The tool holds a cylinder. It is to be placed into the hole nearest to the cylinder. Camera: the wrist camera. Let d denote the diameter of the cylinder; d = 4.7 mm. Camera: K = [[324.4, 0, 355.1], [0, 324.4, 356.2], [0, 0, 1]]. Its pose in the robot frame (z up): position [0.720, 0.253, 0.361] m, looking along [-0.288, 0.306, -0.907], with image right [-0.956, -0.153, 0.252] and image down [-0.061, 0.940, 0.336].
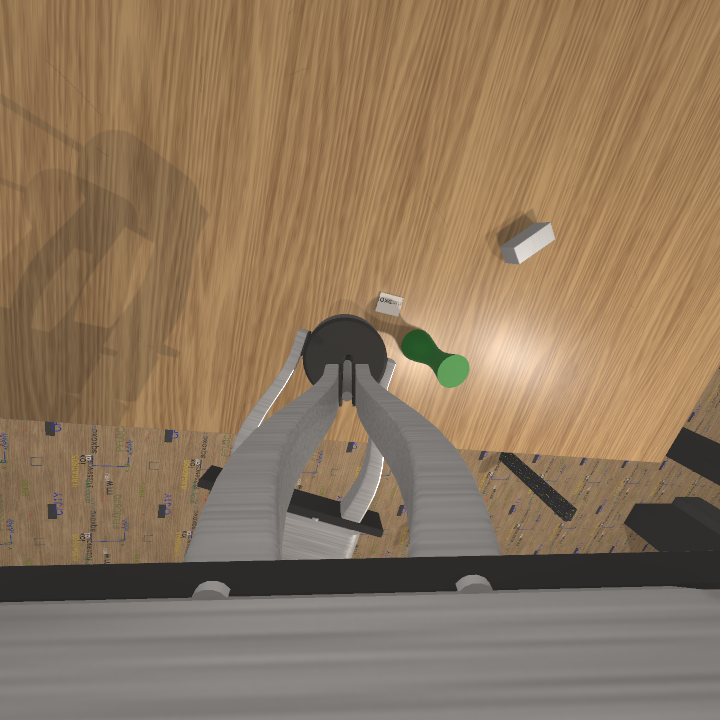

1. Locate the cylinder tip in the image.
[347, 363]
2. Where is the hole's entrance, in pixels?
[348, 359]
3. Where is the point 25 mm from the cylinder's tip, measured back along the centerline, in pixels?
[347, 375]
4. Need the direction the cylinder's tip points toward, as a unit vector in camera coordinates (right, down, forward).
[-0.02, -0.25, 0.97]
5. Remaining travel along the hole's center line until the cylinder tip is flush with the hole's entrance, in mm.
Unclear when looking along the axis: roughly 0 to 17 mm. A look from the side would help.
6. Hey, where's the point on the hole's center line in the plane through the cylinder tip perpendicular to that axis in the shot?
[348, 362]
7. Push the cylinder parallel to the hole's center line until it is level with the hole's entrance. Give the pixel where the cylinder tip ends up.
[347, 359]
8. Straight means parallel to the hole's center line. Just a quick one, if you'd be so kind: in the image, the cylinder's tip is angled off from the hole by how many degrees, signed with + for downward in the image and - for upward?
-2°
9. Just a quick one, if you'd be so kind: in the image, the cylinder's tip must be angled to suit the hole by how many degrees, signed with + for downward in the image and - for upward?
+2°
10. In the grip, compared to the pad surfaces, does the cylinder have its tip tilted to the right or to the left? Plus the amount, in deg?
0°
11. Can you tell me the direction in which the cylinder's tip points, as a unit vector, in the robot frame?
[-0.24, 0.07, -0.97]
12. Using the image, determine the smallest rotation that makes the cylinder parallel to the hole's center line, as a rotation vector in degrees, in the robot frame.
[2, -1, -1]
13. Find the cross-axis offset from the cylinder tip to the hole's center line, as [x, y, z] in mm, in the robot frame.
[-0.6, -0.6, 0.1]
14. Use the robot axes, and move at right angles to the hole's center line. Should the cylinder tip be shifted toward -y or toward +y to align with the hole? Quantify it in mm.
0.6 mm -y
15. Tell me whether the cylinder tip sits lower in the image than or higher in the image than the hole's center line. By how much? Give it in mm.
0.5 mm lower
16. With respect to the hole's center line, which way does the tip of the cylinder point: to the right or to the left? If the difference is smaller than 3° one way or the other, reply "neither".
neither
